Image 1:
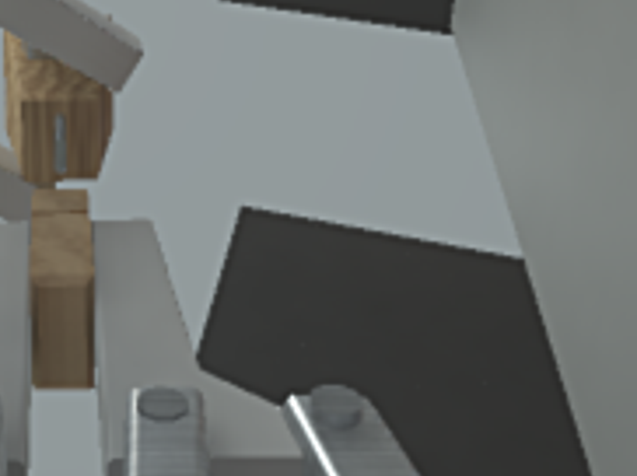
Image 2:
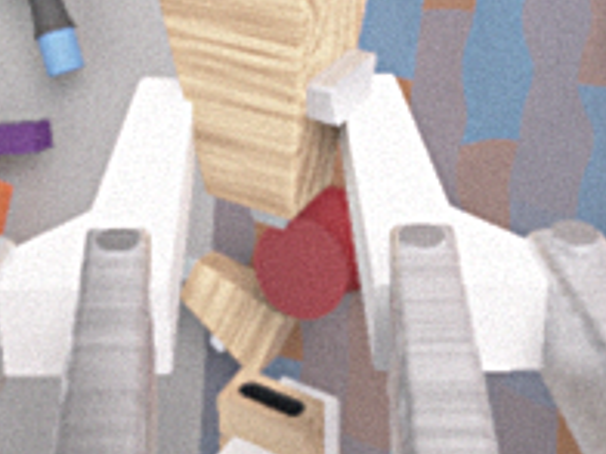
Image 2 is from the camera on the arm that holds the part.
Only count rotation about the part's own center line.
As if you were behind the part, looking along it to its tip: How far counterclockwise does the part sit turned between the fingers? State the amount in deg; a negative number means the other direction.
-31
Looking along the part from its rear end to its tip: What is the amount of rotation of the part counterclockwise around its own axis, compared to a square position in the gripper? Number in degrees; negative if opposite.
-31
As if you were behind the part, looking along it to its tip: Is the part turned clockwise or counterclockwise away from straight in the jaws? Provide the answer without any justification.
clockwise
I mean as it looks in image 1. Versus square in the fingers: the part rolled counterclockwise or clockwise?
counterclockwise
